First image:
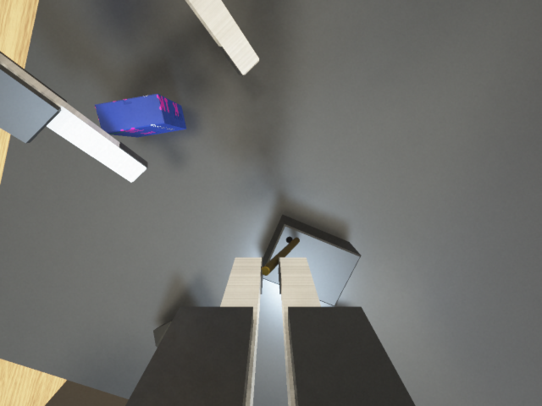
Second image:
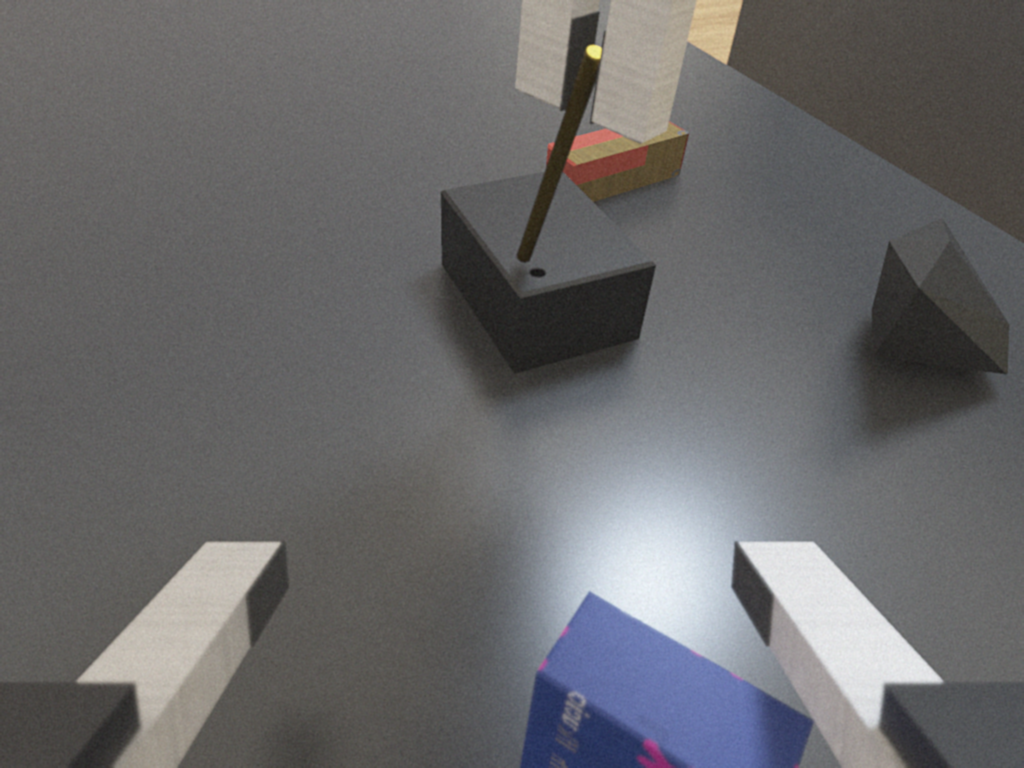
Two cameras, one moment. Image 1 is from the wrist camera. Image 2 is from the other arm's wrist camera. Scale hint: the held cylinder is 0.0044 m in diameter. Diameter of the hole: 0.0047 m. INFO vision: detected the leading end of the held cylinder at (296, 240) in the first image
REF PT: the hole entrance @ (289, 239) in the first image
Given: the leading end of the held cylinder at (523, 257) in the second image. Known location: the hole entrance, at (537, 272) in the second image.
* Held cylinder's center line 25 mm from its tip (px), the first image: (288, 248)
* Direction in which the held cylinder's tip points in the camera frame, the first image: [0.30, -0.07, 0.95]
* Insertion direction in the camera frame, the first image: [-0.01, -0.20, 0.98]
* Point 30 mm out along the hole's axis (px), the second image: (546, 178)
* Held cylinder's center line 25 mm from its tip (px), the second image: (544, 198)
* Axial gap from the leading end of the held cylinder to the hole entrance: 0.3 cm
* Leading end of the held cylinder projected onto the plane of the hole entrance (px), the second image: (522, 266)
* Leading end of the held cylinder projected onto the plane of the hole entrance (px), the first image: (296, 238)

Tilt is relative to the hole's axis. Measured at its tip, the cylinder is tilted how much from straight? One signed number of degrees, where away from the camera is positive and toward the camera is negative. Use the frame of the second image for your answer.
+17°

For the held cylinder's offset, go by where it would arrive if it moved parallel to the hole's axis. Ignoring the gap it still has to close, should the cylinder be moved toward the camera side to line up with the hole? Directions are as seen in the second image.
Yes

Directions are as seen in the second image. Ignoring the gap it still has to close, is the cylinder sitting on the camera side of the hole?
No

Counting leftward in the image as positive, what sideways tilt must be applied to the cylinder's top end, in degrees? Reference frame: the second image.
10°

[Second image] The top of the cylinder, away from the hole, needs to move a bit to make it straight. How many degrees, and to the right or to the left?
10° to the left

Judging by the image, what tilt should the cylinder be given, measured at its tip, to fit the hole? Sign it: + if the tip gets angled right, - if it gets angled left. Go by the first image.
-16°
